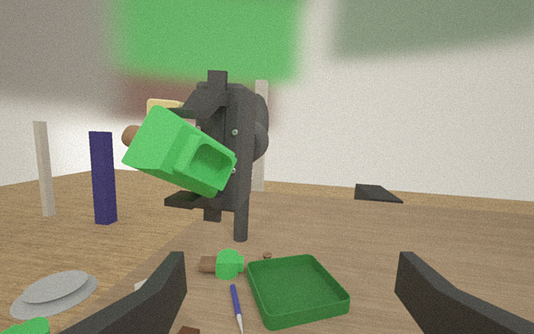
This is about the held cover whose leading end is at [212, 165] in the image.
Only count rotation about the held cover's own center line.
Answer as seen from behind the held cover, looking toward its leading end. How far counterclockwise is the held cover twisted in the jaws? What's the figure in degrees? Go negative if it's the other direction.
28
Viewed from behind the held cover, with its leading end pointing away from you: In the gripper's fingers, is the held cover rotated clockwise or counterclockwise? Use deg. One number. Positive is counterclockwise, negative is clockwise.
28
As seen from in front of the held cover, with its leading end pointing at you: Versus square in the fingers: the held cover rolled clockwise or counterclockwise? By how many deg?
28° clockwise
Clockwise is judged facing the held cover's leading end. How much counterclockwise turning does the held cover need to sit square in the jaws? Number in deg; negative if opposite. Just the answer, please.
28
